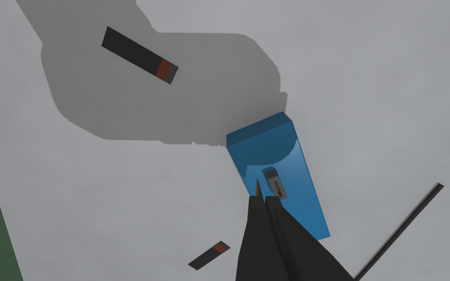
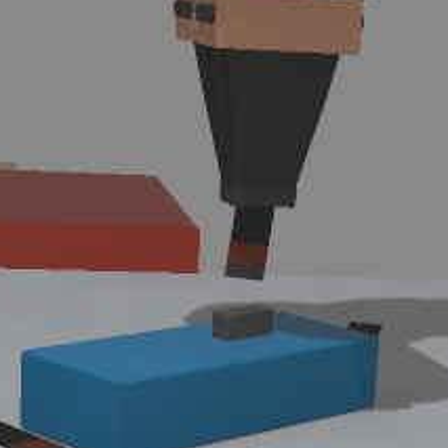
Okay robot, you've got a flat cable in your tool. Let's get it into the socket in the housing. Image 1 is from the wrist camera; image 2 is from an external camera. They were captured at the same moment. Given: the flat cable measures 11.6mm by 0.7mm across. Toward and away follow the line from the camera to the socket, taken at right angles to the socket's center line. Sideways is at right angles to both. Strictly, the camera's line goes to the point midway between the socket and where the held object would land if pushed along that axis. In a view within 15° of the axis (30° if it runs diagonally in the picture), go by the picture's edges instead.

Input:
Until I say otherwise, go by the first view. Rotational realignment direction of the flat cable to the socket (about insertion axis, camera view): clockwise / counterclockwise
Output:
counterclockwise
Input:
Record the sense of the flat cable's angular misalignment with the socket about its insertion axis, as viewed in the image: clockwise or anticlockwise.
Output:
clockwise
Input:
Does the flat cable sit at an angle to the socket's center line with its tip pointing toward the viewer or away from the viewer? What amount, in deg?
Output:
away, 8°
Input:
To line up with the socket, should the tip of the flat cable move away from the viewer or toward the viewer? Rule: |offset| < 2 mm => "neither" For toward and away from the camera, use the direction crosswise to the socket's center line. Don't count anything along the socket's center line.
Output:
away
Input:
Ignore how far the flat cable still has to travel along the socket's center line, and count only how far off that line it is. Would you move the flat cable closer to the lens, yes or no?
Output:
No
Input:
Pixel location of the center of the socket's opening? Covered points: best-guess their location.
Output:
(278, 189)
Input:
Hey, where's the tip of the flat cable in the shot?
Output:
(256, 188)
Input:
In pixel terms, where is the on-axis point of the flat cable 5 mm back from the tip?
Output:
(257, 193)
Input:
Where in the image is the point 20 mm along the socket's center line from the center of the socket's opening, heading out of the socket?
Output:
(288, 214)
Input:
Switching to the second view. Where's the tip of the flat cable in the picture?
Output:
(243, 278)
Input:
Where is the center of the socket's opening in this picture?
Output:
(243, 308)
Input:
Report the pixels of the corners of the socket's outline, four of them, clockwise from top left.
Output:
(225, 310), (257, 305), (262, 306), (229, 311)
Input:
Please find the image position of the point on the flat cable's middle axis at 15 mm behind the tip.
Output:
(252, 226)
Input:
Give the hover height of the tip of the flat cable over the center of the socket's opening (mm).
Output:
5.7 mm
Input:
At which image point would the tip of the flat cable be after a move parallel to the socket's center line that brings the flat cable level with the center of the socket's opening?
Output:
(242, 298)
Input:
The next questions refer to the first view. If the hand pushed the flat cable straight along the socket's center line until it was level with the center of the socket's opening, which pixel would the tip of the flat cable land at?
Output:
(255, 182)
